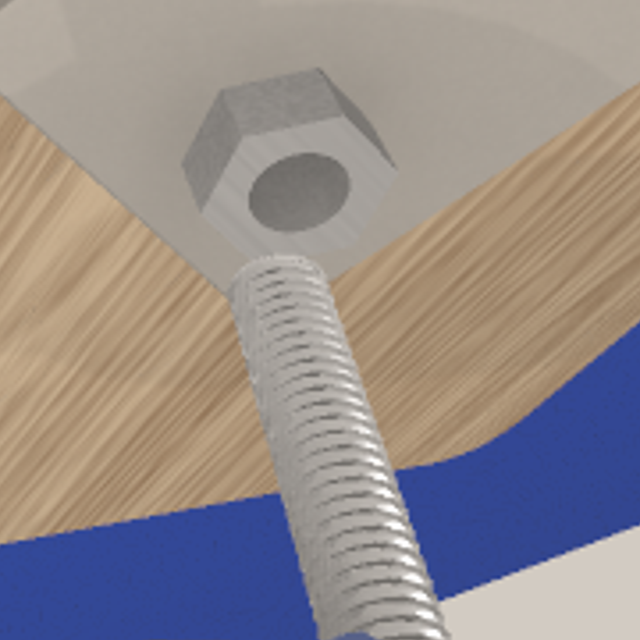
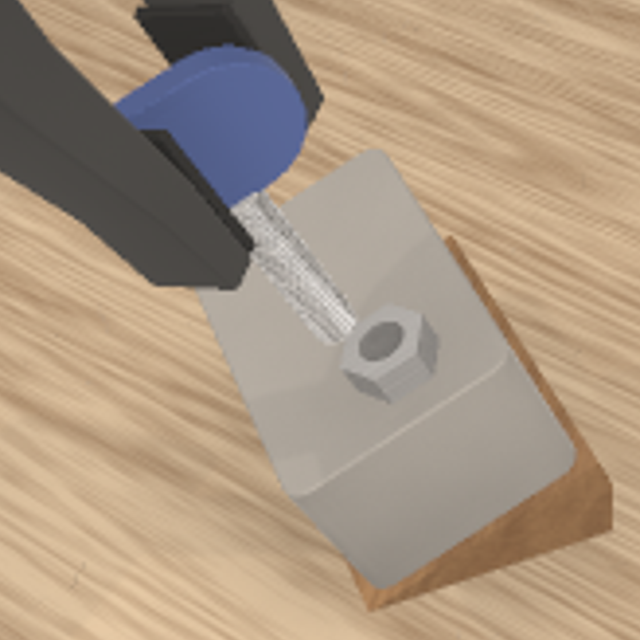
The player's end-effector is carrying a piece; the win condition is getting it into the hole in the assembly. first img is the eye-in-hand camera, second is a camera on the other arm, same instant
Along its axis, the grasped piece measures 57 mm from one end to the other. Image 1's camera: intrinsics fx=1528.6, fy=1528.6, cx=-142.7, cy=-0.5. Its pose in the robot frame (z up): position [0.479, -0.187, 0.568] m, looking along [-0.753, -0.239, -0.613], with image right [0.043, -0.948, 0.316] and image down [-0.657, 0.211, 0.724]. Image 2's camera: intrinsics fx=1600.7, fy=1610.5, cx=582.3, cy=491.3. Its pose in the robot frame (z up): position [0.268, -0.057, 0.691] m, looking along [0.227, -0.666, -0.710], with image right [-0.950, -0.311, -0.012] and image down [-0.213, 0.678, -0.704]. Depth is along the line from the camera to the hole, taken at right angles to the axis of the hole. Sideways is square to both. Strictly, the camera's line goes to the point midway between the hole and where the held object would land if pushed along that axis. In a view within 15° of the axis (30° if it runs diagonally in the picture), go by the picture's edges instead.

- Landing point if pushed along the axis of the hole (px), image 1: (236, 192)
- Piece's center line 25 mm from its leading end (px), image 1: (361, 566)
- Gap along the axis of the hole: 11.6 mm

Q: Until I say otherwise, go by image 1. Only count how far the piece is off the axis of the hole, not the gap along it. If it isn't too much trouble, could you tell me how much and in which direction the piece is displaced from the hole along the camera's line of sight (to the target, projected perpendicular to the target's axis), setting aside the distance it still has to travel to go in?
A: 2.8 mm toward the camera

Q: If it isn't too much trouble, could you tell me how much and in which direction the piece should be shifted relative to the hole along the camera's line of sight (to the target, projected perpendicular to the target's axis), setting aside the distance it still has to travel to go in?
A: 2.8 mm away from the camera
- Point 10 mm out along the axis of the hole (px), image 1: (337, 273)
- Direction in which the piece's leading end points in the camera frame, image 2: [0.32, 0.49, 0.81]

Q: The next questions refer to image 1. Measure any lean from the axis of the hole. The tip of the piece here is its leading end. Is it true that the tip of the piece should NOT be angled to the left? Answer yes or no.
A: no

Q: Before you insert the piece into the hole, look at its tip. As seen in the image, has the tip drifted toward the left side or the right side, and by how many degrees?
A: The right side, 4 degrees
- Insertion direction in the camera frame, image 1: [-0.06, -0.54, 0.84]
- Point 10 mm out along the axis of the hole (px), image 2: (354, 305)
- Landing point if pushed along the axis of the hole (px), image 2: (368, 366)
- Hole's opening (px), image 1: (299, 193)
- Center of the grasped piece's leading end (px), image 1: (276, 286)
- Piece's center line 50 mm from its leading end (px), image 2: (180, 124)
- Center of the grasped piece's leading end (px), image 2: (336, 325)
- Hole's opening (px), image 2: (381, 341)

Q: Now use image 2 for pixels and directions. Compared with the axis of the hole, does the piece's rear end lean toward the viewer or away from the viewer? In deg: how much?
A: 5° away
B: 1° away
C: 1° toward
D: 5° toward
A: D
